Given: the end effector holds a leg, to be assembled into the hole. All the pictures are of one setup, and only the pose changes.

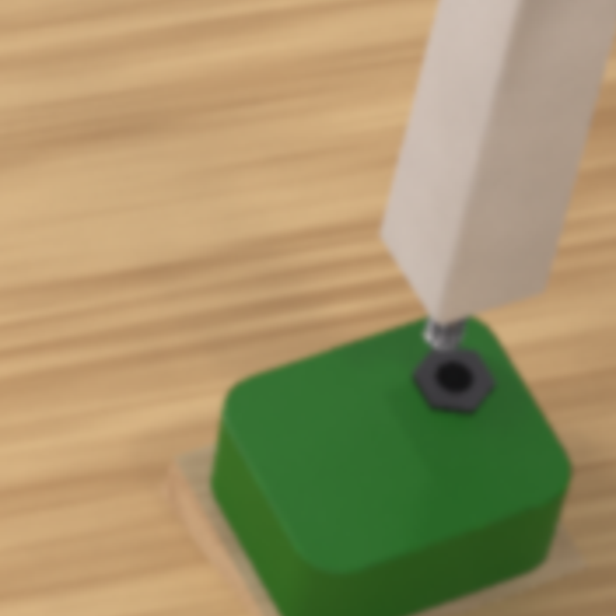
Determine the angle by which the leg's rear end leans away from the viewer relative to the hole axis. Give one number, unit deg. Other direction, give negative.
4

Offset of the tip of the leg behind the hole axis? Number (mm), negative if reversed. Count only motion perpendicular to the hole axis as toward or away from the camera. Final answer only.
-1.1
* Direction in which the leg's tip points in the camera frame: [-0.20, 0.53, 0.83]
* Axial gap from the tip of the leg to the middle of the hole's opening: 11.4 mm

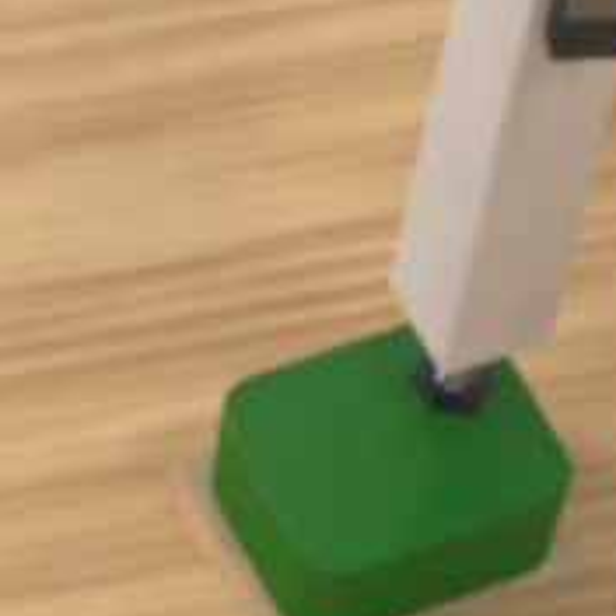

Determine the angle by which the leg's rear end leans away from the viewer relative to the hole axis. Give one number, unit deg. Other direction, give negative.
0

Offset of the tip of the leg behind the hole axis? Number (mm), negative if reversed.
0.0
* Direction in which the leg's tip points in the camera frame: [-0.17, 0.47, 0.86]
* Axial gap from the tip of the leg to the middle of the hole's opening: 0.1 mm

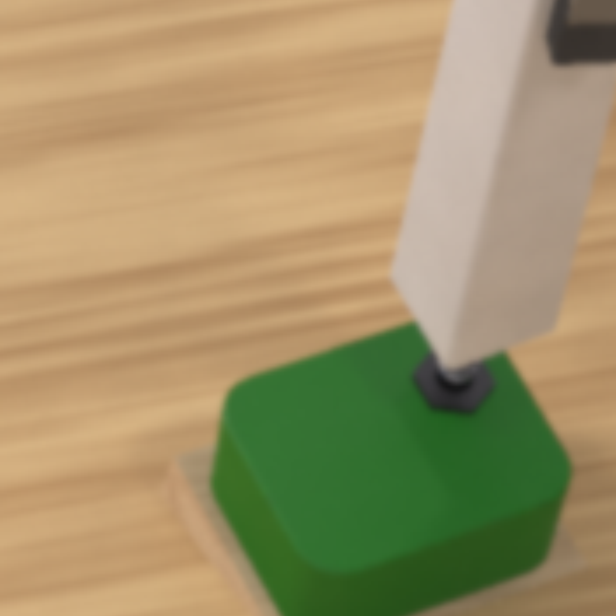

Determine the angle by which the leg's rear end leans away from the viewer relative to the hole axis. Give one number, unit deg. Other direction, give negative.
-2

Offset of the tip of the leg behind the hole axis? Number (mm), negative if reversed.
-1.3
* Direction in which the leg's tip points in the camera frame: [-0.17, 0.44, 0.88]
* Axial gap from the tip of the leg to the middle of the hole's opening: 5.0 mm

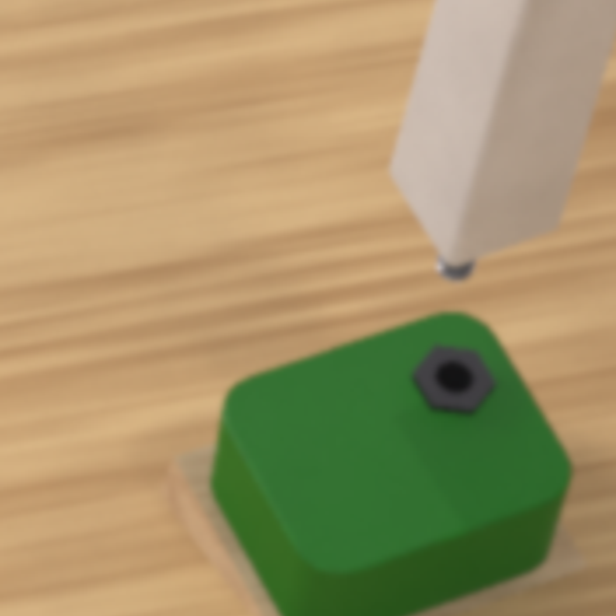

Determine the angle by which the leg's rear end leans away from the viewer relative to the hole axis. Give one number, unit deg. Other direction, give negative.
-1

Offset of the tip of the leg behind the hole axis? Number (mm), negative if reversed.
0.6
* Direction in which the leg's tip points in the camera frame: [-0.20, 0.45, 0.87]
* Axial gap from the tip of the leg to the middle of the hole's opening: 27.2 mm

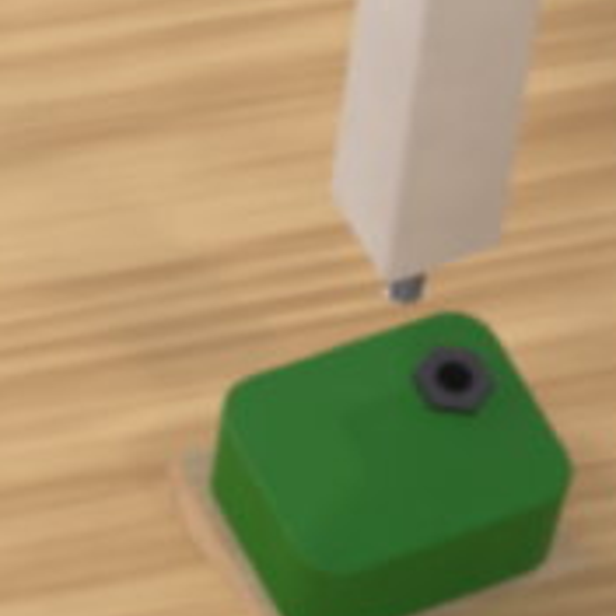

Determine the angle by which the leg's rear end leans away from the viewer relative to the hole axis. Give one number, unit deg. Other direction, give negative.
1

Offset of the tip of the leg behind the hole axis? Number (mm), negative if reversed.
-3.9
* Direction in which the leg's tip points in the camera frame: [-0.14, 0.49, 0.86]
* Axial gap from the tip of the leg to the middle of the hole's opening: 24.3 mm
